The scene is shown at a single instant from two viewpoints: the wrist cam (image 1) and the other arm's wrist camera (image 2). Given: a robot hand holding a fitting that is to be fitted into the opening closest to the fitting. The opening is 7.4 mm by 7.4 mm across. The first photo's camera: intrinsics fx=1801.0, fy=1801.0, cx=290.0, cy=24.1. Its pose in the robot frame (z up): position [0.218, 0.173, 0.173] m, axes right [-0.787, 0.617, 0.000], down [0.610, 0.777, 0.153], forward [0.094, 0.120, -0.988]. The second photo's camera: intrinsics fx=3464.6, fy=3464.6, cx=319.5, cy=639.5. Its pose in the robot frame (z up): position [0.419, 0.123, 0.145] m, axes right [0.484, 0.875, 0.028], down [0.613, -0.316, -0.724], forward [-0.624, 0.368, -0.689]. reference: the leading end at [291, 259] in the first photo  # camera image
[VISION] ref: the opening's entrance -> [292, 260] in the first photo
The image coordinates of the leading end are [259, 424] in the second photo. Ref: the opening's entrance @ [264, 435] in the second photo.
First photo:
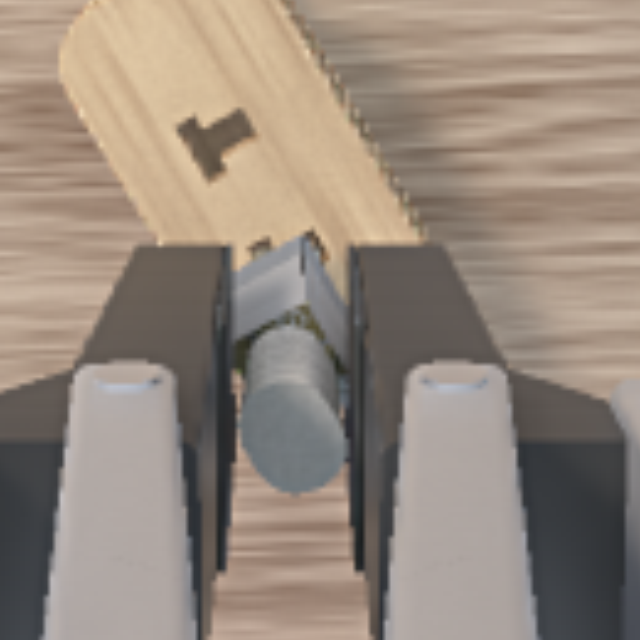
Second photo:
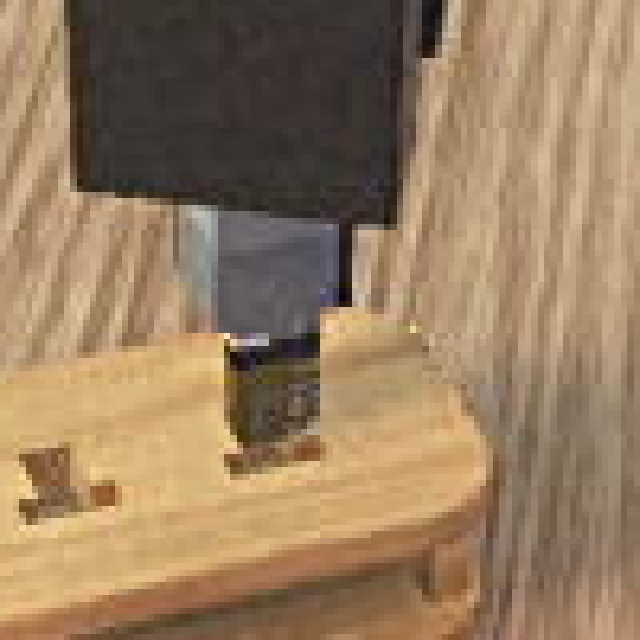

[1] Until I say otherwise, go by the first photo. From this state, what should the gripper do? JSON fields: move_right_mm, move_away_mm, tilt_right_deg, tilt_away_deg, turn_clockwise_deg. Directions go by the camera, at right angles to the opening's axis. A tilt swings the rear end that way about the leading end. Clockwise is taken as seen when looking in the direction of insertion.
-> {"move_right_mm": 0.1, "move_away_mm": 0.4, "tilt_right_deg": 0, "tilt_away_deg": 0, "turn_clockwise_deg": 0}
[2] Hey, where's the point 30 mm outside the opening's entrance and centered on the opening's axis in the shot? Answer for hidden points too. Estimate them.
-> [293, 351]
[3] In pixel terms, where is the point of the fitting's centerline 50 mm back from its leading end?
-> [292, 433]
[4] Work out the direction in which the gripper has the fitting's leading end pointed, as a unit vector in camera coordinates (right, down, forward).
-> [0.00, -0.15, 0.99]
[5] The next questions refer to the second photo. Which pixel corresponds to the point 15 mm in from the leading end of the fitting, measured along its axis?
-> [262, 257]
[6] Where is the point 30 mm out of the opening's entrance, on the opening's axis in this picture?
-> [272, 89]
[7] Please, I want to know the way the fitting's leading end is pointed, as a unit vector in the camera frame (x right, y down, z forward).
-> [-0.03, 0.72, 0.69]
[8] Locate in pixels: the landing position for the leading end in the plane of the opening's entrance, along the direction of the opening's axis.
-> [259, 435]
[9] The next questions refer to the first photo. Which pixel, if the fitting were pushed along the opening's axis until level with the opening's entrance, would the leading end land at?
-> [291, 256]
